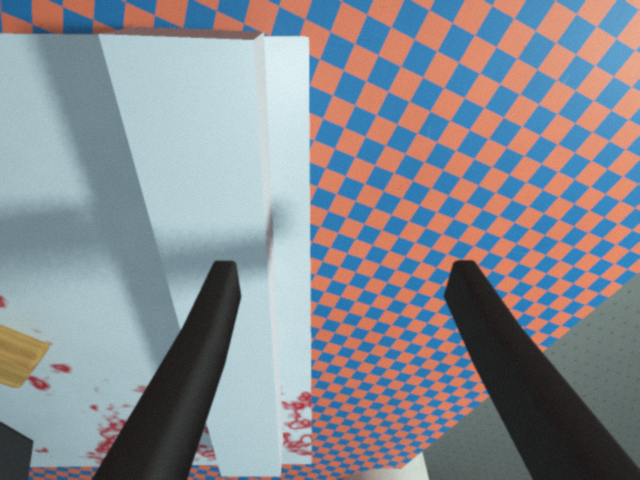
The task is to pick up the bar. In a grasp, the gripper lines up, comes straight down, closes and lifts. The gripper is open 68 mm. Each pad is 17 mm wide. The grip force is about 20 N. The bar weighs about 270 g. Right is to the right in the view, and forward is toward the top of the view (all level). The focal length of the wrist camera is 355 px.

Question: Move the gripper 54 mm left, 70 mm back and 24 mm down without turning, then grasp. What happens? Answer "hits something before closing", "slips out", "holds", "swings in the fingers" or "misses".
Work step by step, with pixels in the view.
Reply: Open fingertips: (156, 357) and (295, 356)
Their height above the table: 28 mm
Way in: clear.
Between the pads: nothing. They close 2 mm short of it.
Answer: misses

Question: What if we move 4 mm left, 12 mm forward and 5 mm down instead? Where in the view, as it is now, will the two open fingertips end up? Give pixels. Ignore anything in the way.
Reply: (222, 241) and (437, 241)

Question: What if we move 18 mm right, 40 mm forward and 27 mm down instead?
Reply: (294, 131) and (502, 132)

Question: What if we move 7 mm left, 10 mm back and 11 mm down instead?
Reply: (228, 282) and (414, 282)

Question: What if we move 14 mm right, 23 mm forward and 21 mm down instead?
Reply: (282, 188) and (483, 189)
